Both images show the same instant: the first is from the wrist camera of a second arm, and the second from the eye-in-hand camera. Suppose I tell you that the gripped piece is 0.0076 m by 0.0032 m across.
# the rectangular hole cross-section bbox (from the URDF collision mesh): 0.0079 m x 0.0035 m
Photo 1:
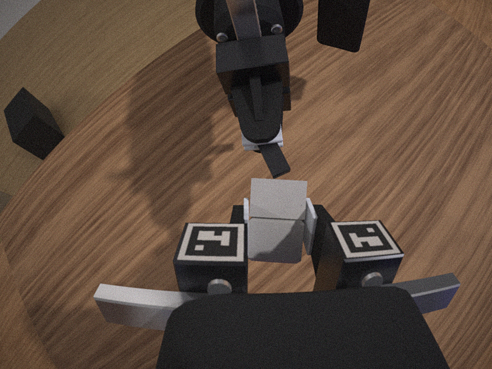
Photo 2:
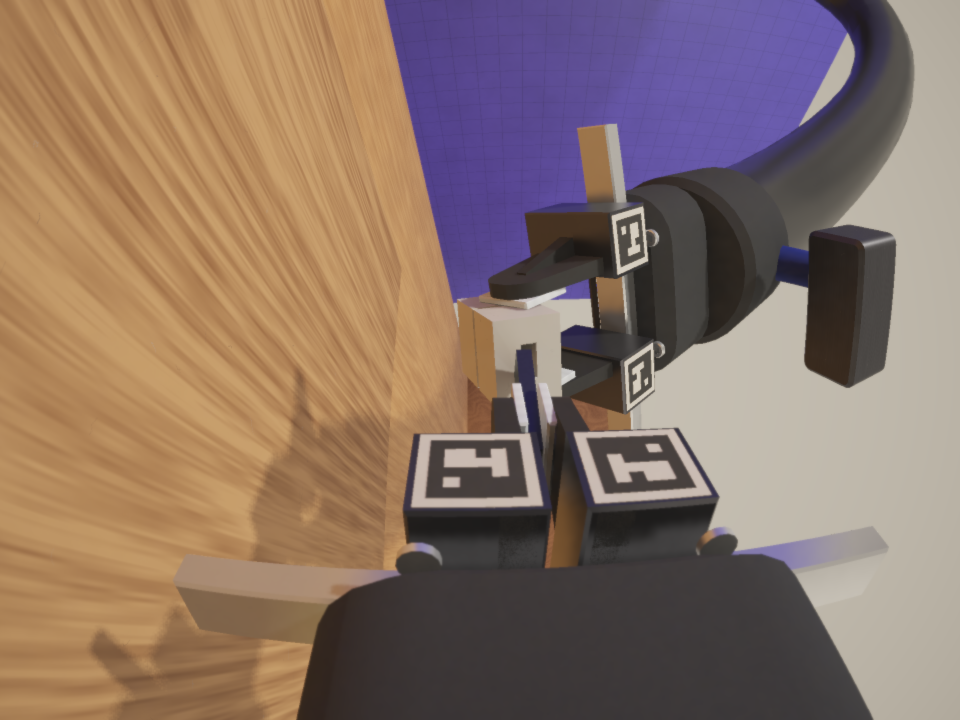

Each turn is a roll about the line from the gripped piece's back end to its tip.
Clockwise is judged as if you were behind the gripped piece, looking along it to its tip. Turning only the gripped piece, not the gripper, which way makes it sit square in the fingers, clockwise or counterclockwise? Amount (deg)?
0.0°
